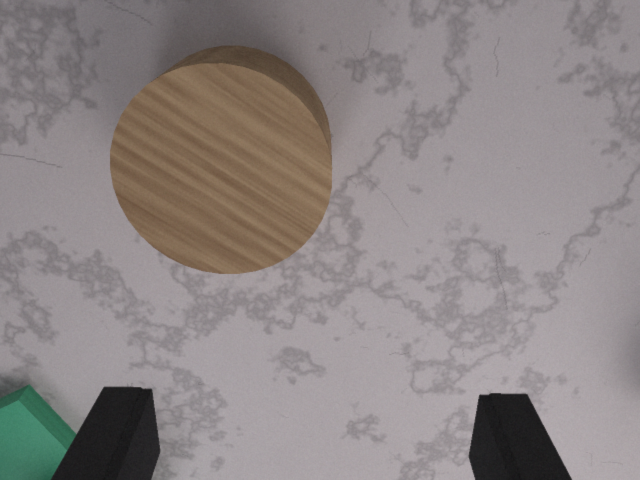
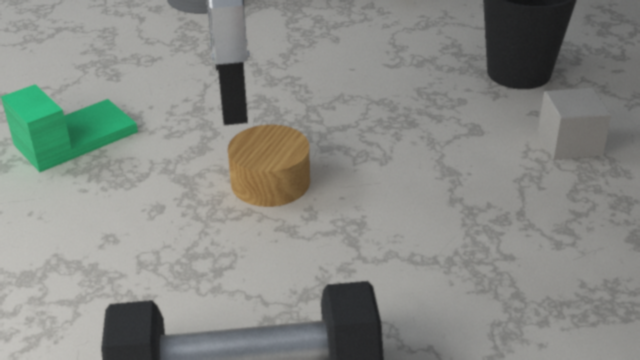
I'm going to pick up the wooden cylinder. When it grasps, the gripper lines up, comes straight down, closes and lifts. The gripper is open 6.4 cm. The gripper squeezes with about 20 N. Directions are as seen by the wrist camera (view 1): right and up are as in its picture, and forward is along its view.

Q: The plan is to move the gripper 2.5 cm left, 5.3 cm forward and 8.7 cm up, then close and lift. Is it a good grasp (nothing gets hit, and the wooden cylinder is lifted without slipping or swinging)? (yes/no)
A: no
